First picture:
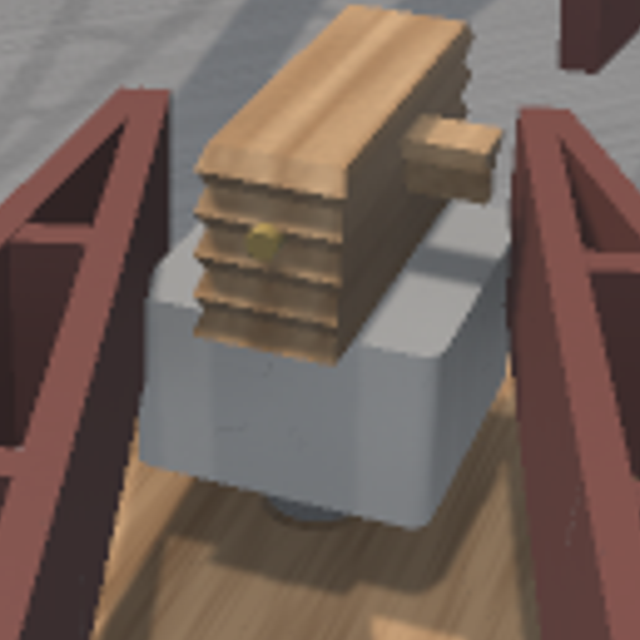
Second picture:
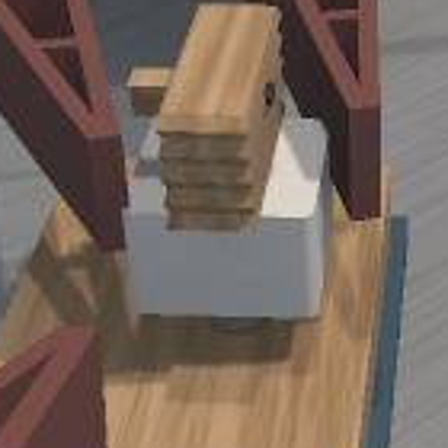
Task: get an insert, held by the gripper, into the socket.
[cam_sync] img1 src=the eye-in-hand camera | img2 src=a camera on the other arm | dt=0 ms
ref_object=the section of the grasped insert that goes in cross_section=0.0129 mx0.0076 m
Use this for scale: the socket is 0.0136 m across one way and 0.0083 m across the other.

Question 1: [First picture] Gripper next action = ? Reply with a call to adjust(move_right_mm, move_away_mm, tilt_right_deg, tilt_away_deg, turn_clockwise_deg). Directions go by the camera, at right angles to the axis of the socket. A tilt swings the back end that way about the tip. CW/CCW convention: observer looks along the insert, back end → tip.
adjust(0.0, -0.1, 0, 0, 0)

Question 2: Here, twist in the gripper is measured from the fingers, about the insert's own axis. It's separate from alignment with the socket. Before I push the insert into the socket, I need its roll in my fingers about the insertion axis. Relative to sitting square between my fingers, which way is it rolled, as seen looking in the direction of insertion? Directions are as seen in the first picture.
Clockwise

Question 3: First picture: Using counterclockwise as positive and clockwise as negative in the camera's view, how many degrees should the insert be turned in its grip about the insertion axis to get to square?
+18°

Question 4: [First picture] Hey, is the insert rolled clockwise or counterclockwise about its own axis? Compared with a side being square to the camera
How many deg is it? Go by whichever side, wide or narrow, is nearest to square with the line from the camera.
Clockwise, 17°

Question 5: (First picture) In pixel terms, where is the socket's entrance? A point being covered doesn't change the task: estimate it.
(325, 481)

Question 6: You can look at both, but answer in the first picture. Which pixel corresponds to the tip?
(326, 477)

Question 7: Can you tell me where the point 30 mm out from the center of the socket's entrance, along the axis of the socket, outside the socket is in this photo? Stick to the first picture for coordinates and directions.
(343, 126)

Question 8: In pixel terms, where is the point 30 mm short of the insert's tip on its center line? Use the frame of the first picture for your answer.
(345, 121)

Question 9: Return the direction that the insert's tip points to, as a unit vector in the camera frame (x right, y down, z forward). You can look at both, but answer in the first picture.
[-0.04, 0.89, 0.46]

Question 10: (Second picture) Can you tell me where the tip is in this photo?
(240, 302)

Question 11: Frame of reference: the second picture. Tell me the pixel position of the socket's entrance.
(241, 304)

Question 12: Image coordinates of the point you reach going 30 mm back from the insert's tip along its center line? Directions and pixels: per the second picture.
(223, 83)

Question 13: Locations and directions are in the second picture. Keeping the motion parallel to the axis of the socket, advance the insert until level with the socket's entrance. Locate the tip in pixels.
(240, 304)

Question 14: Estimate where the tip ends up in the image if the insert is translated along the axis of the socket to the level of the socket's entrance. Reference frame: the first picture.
(325, 481)
